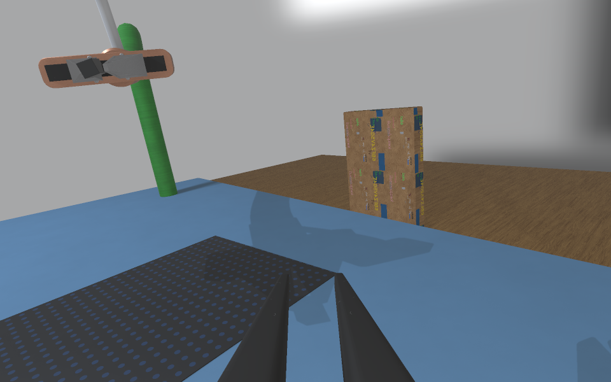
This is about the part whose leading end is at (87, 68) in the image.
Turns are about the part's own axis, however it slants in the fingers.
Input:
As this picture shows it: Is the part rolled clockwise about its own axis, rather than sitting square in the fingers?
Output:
no

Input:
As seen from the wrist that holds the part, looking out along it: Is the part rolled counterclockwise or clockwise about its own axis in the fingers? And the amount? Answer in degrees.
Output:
14.7° clockwise

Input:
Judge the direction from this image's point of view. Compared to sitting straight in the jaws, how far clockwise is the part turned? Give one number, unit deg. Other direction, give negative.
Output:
-14.7

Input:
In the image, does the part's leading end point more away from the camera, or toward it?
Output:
toward
